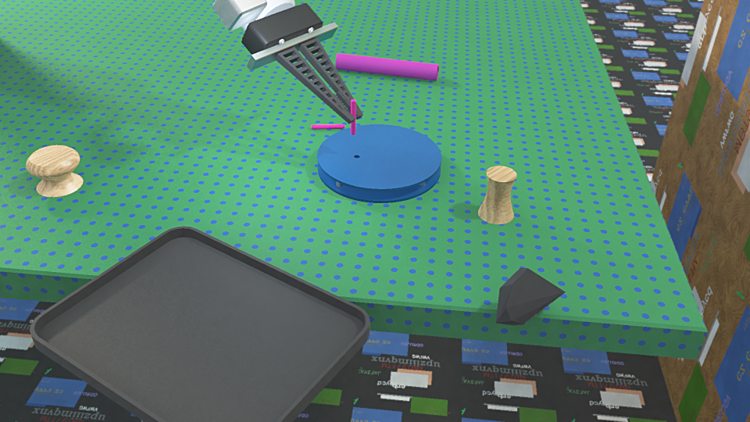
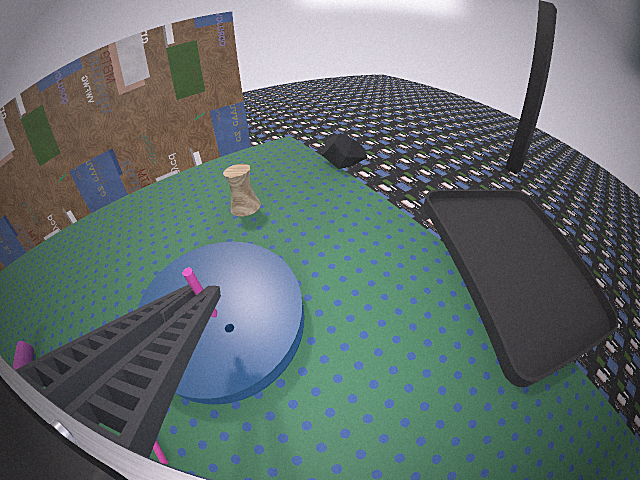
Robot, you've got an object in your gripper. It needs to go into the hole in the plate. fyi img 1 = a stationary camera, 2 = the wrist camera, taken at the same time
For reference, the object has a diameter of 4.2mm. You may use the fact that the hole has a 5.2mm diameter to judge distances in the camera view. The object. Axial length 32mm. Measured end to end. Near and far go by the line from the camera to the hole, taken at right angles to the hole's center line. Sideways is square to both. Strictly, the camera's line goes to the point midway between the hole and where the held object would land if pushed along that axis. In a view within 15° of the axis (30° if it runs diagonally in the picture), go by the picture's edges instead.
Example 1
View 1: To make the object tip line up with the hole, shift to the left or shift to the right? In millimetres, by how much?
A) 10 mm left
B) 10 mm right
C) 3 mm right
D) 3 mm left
C
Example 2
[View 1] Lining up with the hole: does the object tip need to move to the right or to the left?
right
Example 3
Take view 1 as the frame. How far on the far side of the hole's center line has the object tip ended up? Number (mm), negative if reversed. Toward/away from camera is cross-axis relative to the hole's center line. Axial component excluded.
+2
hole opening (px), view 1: (356, 156)
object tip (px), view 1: (353, 134)
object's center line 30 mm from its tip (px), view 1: (353, 102)
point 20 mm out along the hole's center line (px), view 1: (356, 135)
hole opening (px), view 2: (229, 328)
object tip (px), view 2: (214, 315)
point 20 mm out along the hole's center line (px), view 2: (216, 308)
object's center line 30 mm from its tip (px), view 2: (189, 274)
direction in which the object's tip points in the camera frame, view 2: [0.04, 0.72, 0.69]
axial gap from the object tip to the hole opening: 20 mm
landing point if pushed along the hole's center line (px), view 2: (228, 334)
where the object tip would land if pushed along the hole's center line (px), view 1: (353, 154)
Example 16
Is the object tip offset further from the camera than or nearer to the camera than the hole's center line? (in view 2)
nearer
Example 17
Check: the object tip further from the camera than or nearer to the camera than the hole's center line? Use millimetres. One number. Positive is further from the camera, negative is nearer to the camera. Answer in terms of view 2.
-3
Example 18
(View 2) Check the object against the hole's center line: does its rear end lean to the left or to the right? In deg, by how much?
0°
